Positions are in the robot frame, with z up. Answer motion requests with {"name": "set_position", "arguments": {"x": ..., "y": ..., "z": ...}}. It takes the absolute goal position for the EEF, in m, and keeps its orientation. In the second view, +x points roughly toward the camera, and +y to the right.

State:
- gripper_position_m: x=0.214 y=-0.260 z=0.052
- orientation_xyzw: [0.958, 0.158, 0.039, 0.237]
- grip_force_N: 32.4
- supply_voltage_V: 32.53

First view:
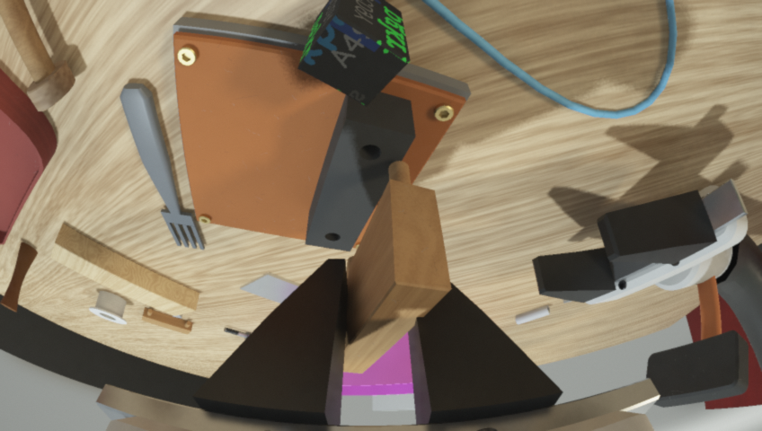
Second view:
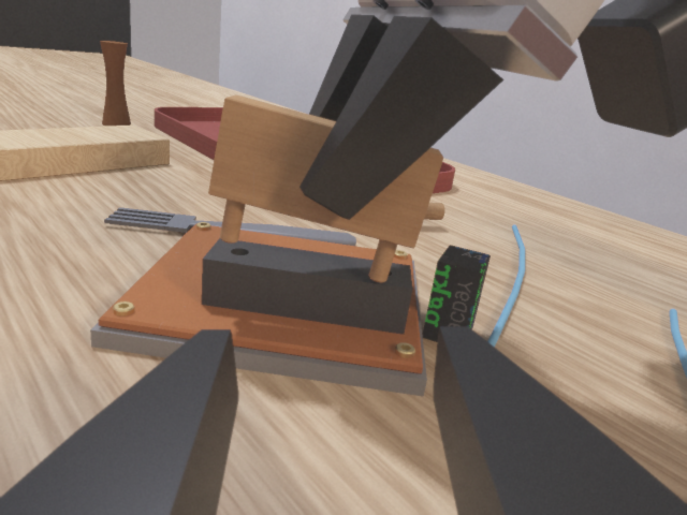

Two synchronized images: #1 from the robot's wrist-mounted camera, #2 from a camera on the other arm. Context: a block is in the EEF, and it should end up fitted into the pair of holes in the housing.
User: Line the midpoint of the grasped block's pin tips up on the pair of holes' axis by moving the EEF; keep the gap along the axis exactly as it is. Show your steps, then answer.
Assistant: Now at x=0.214 y=-0.260 z=0.052
Move by x=-0.009 y=0.002 z=0.000
x: 0.214 - 0.009 = 0.205
y: -0.260 + 0.002 = -0.258
z: 0.052 + 0.000 = 0.052
Answer: {"name": "set_position", "arguments": {"x": 0.205, "y": -0.258, "z": 0.052}}
